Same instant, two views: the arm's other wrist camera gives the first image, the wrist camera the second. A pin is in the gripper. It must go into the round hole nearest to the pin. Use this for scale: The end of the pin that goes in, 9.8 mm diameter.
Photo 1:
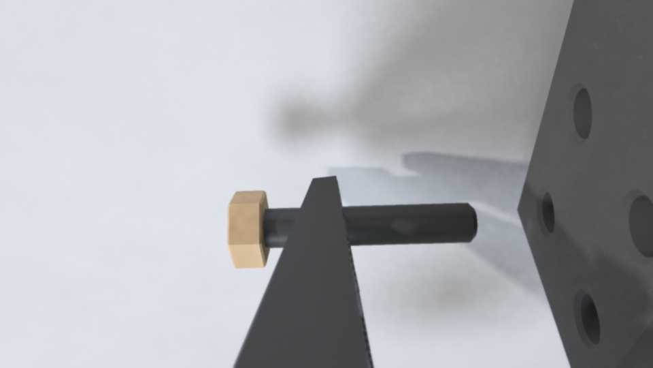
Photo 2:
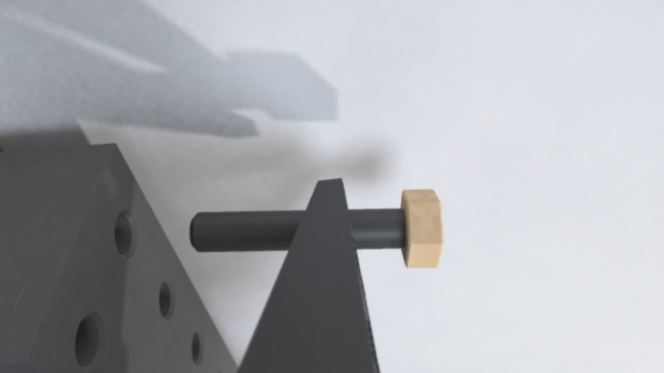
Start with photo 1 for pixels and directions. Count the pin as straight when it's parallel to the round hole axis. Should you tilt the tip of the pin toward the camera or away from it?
toward

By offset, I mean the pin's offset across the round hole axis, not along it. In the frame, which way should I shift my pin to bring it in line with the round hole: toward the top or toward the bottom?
top

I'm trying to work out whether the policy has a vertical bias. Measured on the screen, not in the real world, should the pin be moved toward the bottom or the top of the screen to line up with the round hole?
Top

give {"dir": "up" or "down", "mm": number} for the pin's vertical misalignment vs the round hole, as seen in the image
{"dir": "down", "mm": 1.2}

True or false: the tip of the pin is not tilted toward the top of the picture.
True
